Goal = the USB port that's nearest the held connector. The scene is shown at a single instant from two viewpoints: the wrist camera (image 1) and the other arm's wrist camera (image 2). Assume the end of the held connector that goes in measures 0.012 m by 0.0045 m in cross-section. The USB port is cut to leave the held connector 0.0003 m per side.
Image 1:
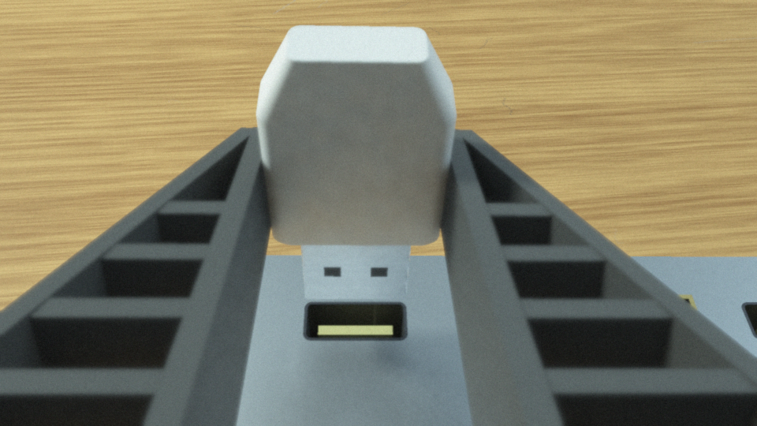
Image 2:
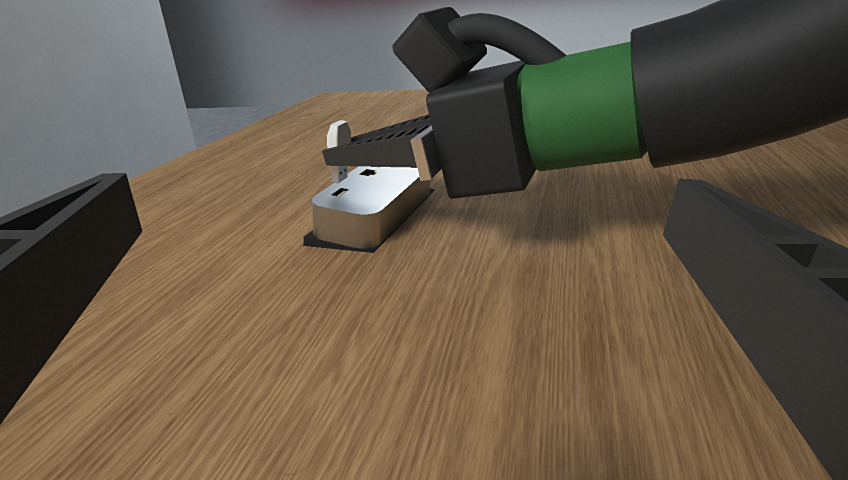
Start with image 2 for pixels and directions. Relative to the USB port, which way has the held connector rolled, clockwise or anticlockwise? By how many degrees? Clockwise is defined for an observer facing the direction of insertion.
0°
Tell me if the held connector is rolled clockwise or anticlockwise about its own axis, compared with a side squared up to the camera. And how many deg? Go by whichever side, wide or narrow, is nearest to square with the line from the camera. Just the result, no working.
clockwise, 28°
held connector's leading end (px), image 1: (355, 284)
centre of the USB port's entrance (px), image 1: (355, 320)
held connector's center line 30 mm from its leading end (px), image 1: (357, 90)
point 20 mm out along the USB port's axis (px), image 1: (355, 220)
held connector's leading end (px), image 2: (339, 179)
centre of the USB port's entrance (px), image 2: (340, 192)
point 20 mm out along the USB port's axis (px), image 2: (339, 161)
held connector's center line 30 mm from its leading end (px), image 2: (339, 131)
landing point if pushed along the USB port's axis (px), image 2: (340, 192)
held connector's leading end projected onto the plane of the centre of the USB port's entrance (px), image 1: (355, 320)
